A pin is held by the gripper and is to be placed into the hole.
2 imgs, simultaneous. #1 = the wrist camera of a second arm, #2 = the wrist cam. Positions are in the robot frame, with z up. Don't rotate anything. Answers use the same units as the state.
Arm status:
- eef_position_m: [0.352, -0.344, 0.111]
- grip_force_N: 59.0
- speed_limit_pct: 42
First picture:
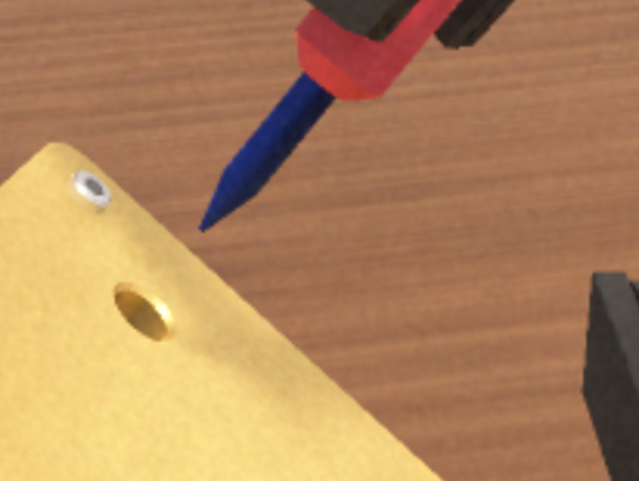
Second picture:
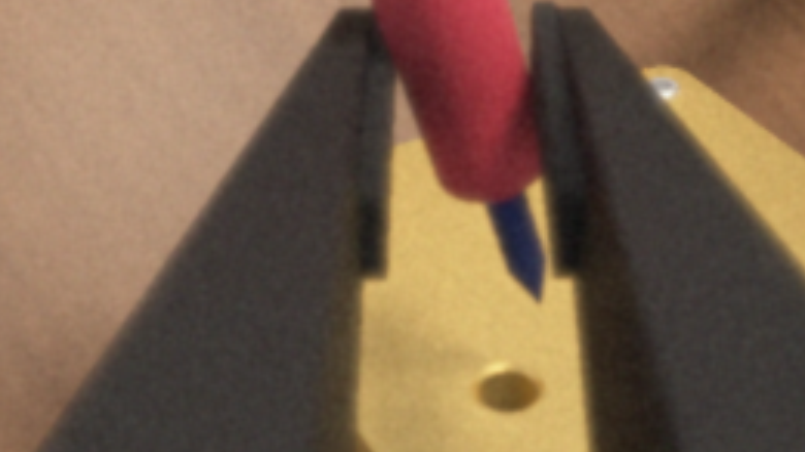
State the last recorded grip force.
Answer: 59.0 N
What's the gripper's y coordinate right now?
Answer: -0.344 m
